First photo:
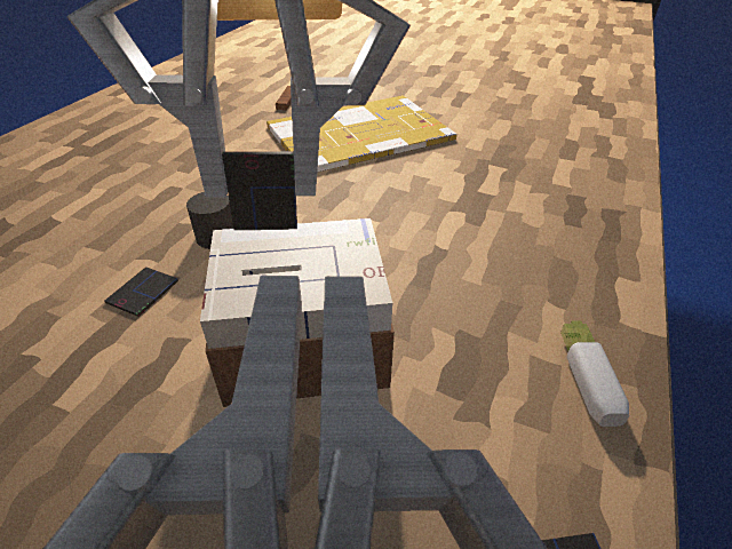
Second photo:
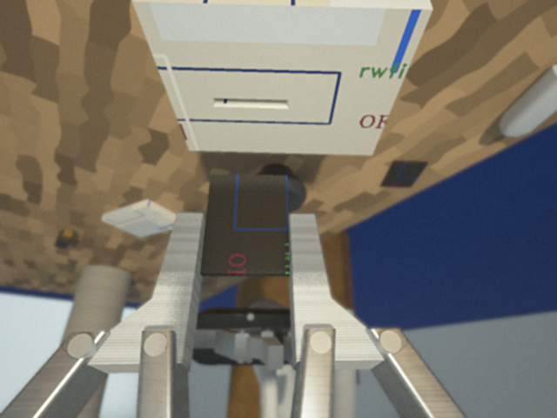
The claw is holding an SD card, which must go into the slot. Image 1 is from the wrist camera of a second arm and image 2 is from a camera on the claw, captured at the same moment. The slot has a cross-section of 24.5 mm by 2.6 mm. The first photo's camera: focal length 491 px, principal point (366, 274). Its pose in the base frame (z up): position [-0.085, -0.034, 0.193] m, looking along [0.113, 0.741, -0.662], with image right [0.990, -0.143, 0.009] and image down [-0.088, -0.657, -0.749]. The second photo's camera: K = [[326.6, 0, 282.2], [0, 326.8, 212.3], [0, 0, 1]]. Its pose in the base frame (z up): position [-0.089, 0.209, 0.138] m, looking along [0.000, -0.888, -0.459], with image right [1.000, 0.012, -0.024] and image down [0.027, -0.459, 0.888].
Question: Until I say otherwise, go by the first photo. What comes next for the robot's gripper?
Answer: Swing the SD card's rear end 2.3 degrees left, pivoting on its leading end. Twist it 2.3 degrees counterclockwise, as seen from its rear end. Shift the SD card 6 mm away from the camera. Then guide it straight in.
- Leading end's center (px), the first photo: (266, 228)
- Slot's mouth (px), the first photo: (271, 270)
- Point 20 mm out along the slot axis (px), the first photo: (265, 232)
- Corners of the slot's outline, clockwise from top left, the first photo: (242, 270), (300, 265), (300, 269), (242, 274)
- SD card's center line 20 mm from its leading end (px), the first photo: (261, 183)
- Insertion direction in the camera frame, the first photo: [-0.01, 0.75, 0.66]
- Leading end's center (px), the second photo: (249, 176)
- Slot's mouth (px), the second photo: (250, 103)
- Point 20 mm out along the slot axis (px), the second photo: (245, 150)
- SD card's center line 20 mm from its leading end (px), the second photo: (247, 234)
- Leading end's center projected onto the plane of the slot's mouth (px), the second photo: (254, 115)
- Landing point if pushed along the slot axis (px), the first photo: (273, 278)
